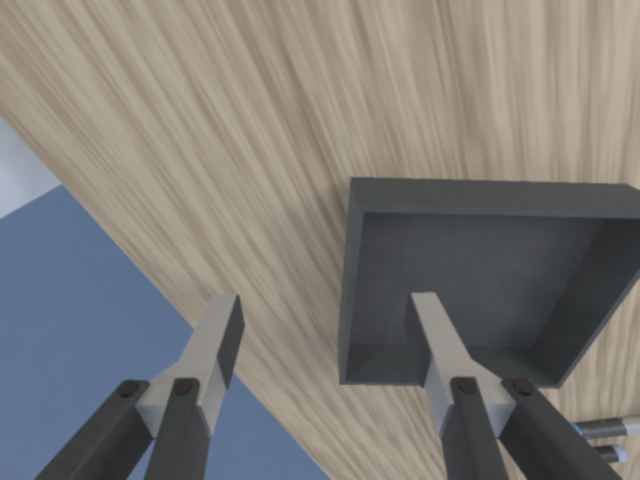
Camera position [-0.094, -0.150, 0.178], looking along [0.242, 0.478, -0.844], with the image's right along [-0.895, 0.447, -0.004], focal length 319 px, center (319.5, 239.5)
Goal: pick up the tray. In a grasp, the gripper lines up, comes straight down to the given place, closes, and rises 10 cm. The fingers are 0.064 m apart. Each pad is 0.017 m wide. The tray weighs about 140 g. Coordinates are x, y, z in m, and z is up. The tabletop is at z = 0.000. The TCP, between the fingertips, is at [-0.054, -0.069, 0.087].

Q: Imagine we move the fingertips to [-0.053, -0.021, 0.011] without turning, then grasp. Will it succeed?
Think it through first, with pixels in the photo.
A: Open fingertips: [304, 275] and [401, 274]
Their height above the table: 0.011 m
Way in: clear.
The fingers overlap it by 0.026 m from their tips.
Width at the pads: 0.004 m
Once gripped, the pads press on it head-on.
Weight: about 140 g
Center of mass: [463, 287], 0.080 m horizontally from the middle of where it's gripped
The pads can hold that.
Answer: Yes
